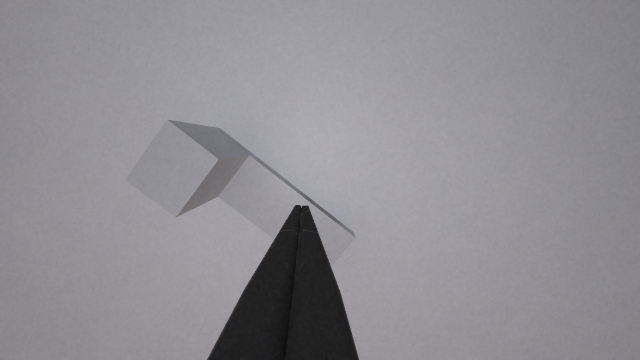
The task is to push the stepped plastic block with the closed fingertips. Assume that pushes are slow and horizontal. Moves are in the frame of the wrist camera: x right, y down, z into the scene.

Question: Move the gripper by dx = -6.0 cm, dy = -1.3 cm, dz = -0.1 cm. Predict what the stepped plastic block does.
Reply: It slides along with almost no turn.

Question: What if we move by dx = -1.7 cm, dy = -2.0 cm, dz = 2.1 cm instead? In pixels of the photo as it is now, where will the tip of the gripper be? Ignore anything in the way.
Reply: [276, 178]

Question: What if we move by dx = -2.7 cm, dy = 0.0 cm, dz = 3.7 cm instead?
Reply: [264, 208]

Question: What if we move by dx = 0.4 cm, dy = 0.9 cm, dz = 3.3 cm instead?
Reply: [311, 223]

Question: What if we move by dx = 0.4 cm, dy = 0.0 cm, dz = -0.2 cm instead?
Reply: [309, 216]

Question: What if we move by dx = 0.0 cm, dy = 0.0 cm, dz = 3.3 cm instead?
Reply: [305, 209]

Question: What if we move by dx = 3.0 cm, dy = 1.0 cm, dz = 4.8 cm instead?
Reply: [349, 220]

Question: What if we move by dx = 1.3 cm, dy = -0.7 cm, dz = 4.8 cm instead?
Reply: [324, 196]

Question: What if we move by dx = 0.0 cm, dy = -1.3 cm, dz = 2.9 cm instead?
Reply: [305, 189]
